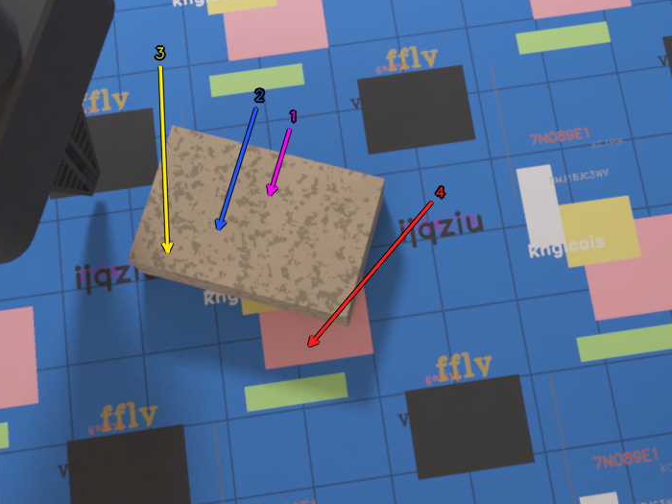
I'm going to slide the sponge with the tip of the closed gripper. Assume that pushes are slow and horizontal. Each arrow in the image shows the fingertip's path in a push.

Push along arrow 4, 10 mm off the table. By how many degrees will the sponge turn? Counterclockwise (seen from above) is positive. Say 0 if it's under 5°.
-18
